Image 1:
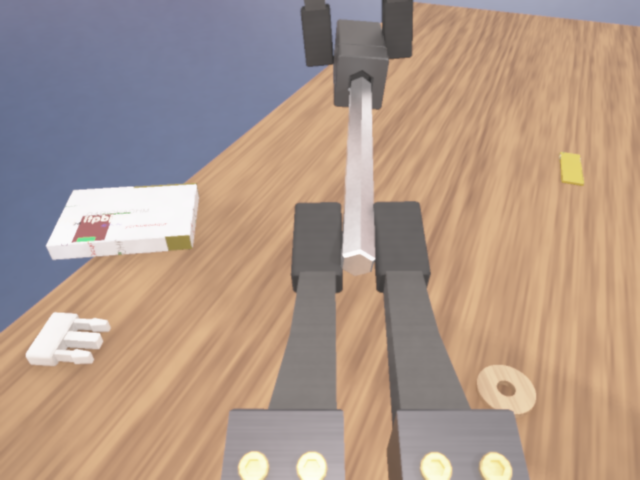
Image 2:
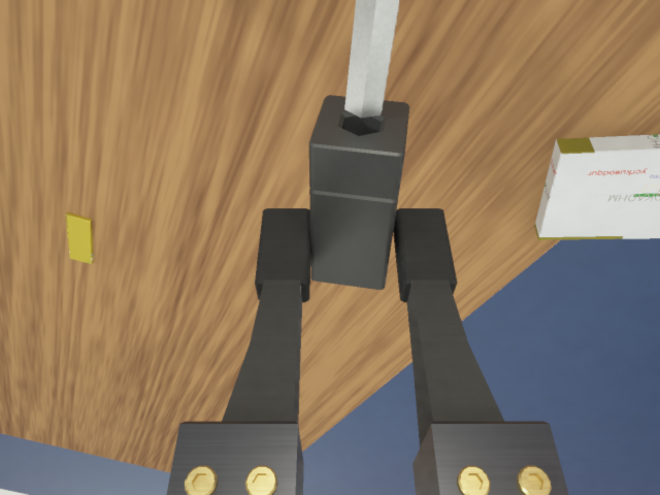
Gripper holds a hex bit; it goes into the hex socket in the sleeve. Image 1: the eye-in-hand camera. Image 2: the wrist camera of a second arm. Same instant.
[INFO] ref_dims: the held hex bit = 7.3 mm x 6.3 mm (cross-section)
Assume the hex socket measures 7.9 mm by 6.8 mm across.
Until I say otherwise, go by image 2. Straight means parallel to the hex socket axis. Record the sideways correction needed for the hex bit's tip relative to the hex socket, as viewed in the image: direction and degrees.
Right, 3°
